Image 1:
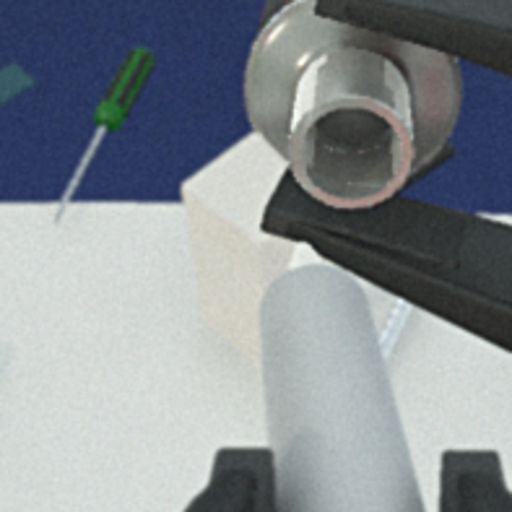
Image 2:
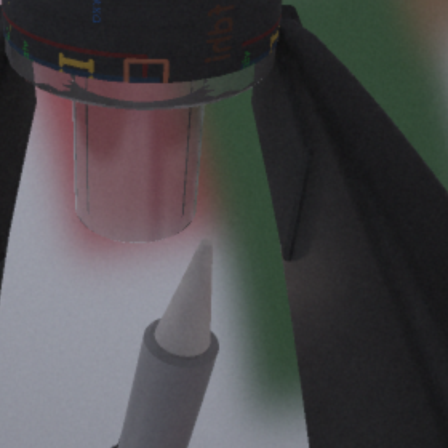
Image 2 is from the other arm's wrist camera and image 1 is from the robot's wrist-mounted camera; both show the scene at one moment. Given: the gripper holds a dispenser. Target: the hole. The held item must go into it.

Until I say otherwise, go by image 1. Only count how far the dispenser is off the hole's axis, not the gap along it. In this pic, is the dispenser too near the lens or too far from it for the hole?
Too far
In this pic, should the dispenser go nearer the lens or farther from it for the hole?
Nearer
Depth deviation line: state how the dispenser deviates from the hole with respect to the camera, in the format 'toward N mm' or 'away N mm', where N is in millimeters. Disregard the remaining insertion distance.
away 11.2 mm
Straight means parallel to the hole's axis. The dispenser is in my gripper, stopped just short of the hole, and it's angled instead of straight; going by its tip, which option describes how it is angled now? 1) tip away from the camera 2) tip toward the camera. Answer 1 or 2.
1
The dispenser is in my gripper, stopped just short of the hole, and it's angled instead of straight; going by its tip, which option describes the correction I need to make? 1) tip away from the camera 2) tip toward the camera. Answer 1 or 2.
2
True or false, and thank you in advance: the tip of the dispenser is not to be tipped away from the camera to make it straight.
True
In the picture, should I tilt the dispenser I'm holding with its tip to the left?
No
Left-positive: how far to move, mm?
-6.1 mm
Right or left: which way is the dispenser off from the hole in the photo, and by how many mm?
Left, 6.1 mm
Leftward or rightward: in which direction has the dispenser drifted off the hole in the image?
Leftward
